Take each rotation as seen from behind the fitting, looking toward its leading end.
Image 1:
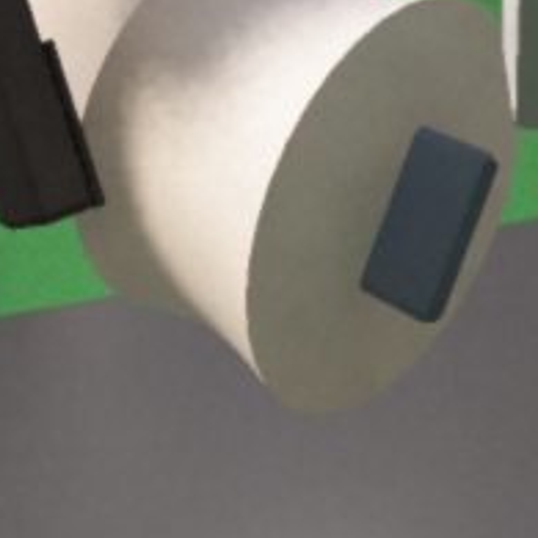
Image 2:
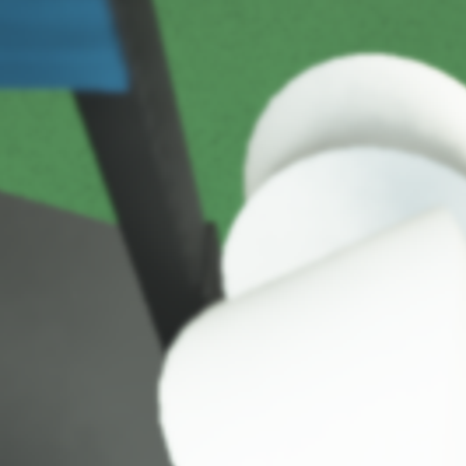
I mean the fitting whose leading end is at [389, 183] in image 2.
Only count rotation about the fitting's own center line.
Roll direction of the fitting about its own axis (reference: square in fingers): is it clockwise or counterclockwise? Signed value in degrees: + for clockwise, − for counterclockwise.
-27
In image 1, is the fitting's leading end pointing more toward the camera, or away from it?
toward
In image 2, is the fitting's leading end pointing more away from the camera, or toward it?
away
